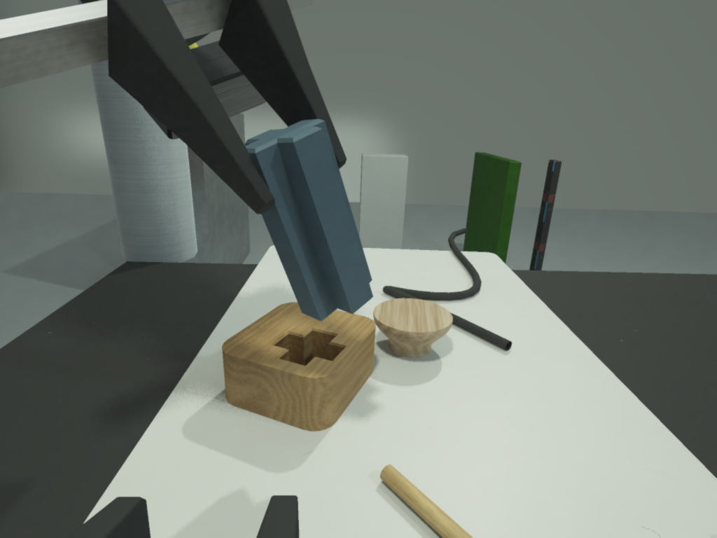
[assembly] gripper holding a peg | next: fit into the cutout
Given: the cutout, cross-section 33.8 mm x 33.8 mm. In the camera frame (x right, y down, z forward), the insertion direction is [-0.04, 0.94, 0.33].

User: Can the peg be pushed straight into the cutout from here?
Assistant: No. Tilt the peg's upper end 18.0° right and 9.1° farther from the camera, pivoting on its tip. Twist it 22.7° counterclockwise, as seen from its upper end. Shift the peg 13.9 mm left and 21.1 mm farther from the camera. Then slide it straight in.

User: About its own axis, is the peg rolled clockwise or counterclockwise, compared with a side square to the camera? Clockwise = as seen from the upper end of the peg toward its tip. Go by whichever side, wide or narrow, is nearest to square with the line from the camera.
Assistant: counterclockwise
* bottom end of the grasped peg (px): (338, 298)
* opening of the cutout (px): (308, 345)
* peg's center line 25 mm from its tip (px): (321, 250)
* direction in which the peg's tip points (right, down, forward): [0.26, 0.84, 0.48]
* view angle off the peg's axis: 58.5°
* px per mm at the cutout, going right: 2.0
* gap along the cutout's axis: 35.4 mm
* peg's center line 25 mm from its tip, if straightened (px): (339, 244)
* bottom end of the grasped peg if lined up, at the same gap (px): (308, 281)
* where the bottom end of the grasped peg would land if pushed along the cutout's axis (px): (337, 367)
